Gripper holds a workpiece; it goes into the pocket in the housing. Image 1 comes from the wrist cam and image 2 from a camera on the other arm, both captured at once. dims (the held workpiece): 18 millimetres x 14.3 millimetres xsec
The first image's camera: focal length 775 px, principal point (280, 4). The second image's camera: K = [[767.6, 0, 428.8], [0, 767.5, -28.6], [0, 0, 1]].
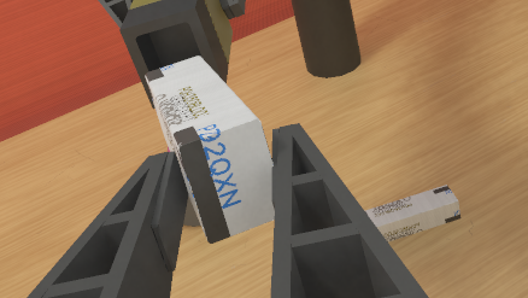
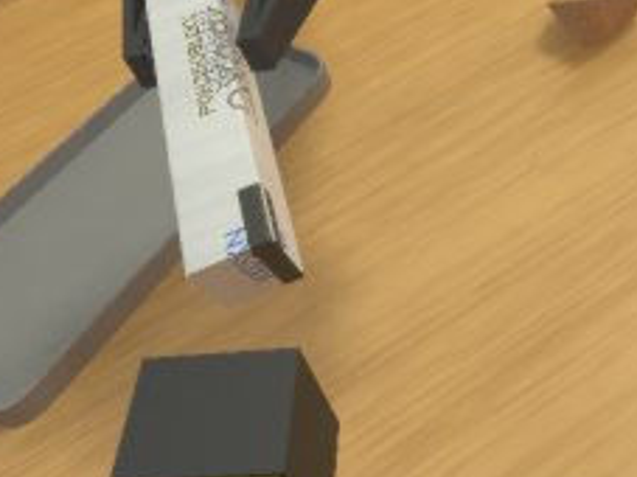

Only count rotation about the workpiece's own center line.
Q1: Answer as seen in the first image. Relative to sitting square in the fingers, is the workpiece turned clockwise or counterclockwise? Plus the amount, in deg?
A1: 1.8° counterclockwise
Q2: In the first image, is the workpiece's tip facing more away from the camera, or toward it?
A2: away
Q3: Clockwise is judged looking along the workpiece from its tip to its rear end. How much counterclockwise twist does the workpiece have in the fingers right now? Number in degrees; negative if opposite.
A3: -1.8
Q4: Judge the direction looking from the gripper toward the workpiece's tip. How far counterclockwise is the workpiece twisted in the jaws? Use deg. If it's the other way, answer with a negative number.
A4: 1.8
